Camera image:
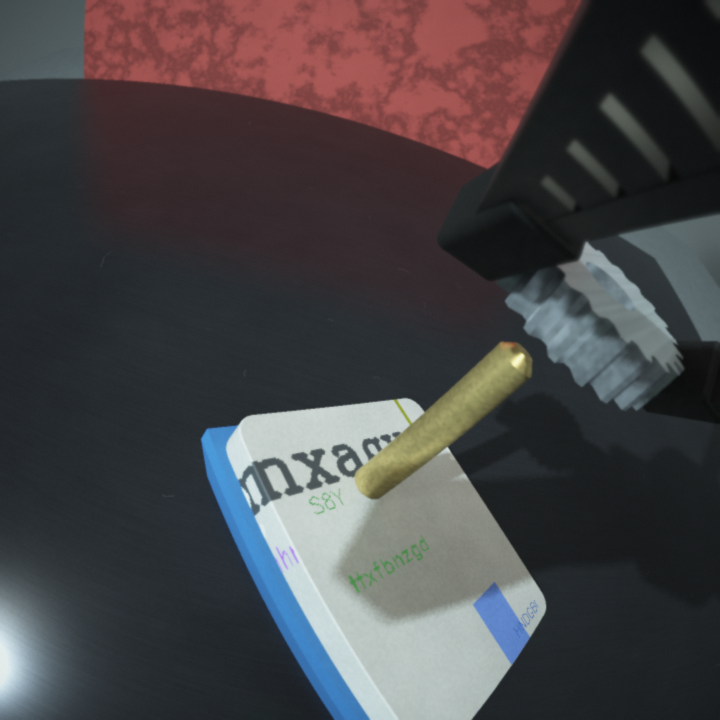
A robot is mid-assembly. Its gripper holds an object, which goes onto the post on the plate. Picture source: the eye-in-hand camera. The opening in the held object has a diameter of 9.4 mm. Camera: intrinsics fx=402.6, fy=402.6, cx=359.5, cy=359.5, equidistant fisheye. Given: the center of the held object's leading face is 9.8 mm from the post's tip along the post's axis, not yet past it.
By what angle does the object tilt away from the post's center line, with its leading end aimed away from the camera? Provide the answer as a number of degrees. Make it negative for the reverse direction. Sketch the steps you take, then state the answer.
If it were straight, the object would be seen about 86° from end-on
It's seen about 71° from end-on
Its back end leans 86 - 71 = 15° towards the camera, so its leading end points away from the camera
=> 15
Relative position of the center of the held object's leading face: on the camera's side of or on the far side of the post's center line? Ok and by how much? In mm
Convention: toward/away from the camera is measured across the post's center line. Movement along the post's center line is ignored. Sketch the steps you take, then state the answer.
Leading end at (577, 322), post at (524, 351)
Gap along the axis ≈ 9.8 mm
Pushed straight on, it lands at (530, 366)
Its miss has a component of 4.7 px towards the camera
Scale that way ≈ 1.39 px/mm
Offset = 4.7 / 1.39 = 3.4 mm
=> Camera's side, 3.4 mm
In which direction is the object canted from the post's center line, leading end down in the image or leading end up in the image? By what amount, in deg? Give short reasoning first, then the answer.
Leading end at (577, 322)
10 mm back along its center line: (621, 273)
If it were straight, that would be at (624, 275)
The difference has a component of 4.0 px up in the image
At about 7.15 px/mm, that's 4.0 / 7.15 = 0.6 mm
Its back end leans asin(0.6 / 10) = 3° that way, so its leading end points down in the image
=> Down, 3°
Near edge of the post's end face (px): (521, 353)
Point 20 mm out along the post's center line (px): (613, 264)
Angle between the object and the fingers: 43°
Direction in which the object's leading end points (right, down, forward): [-0.38, 0.63, 0.68]
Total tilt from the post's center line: 15°
